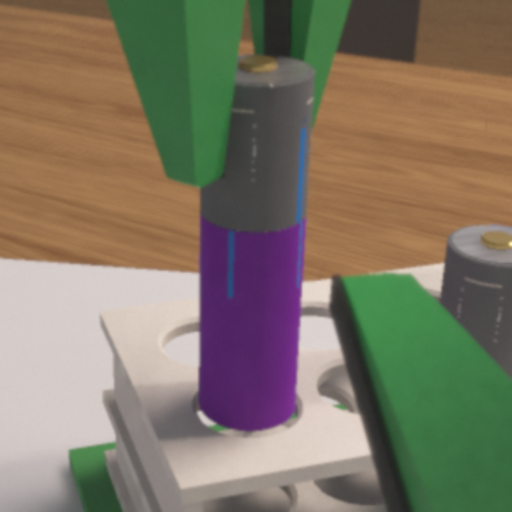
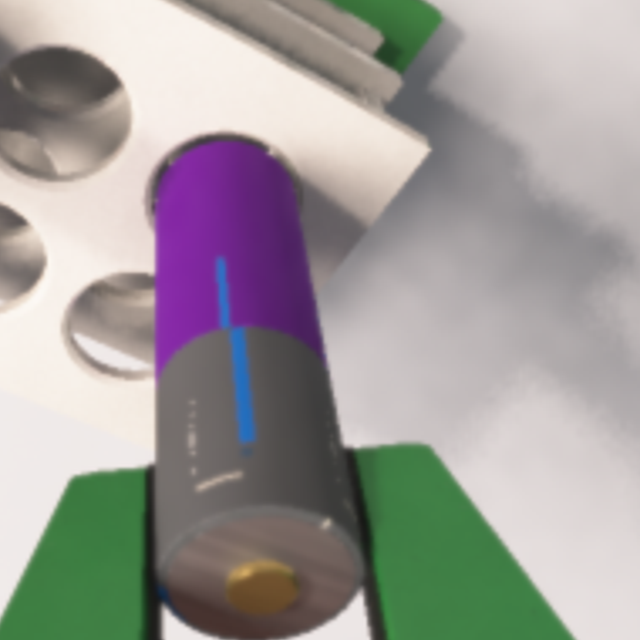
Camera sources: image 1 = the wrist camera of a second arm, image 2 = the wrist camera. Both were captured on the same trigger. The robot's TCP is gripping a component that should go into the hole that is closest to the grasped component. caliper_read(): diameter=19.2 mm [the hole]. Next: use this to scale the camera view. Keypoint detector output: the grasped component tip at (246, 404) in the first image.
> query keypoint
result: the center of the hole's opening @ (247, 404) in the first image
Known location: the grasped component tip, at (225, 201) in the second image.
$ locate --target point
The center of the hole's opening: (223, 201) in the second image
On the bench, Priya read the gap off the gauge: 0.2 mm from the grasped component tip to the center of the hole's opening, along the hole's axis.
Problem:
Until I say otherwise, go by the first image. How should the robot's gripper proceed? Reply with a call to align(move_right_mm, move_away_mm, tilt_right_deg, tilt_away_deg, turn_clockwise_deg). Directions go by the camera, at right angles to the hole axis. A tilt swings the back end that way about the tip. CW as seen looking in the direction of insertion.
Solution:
align(0.1, 0.2, 0, 0, 0)
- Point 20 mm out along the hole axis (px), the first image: (250, 312)
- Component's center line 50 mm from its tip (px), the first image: (254, 155)
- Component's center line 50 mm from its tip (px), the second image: (250, 464)
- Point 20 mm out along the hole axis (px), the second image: (230, 287)
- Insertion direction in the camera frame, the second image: [-0.07, -0.65, 0.76]
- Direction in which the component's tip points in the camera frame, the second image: [-0.08, -0.65, 0.76]
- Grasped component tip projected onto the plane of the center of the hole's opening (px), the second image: (225, 200)
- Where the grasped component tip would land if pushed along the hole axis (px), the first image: (246, 405)

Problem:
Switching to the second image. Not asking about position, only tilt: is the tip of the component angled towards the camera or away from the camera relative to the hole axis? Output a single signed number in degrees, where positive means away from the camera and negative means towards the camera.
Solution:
0

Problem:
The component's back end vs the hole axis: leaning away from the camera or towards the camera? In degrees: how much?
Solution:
0°
